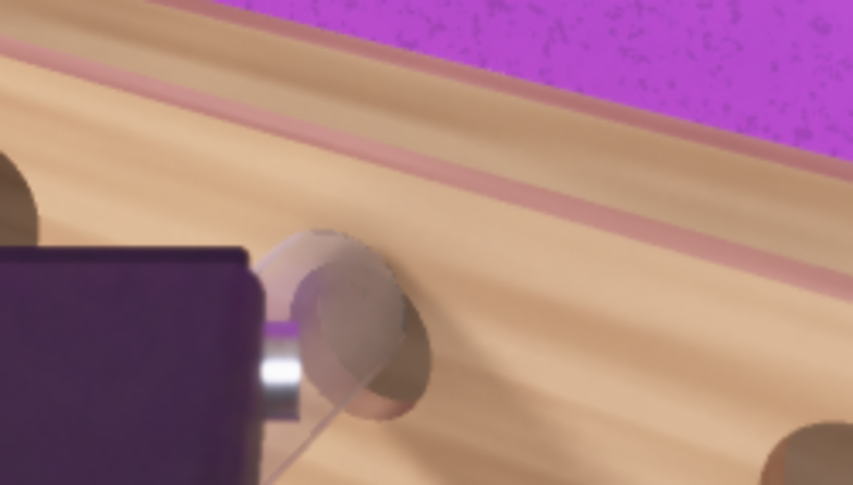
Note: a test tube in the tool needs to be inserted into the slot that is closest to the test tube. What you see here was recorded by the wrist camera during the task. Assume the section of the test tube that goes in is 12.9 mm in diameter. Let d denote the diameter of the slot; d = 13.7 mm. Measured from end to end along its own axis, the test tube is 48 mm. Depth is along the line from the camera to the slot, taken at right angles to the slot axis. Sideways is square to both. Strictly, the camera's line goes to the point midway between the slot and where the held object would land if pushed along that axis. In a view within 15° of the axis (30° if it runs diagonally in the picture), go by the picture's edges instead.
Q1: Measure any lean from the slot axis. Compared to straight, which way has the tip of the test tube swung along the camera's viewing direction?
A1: Away from the camera
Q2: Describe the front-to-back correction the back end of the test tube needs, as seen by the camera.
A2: Leaning away from the camera
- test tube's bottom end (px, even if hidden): x=335, y=300
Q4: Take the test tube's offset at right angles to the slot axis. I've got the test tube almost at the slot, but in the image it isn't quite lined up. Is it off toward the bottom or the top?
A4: top
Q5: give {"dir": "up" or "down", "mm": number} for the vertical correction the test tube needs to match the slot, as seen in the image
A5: {"dir": "down", "mm": 3.8}
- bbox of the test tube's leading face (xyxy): [270, 233, 402, 367]
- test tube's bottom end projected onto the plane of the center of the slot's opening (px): x=343, y=295
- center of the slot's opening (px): x=358, y=341
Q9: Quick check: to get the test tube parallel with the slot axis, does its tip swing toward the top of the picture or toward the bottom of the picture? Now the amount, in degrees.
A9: 7° down
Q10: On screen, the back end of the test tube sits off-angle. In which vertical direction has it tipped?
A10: Down
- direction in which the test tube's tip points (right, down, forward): [0.48, -0.28, 0.83]
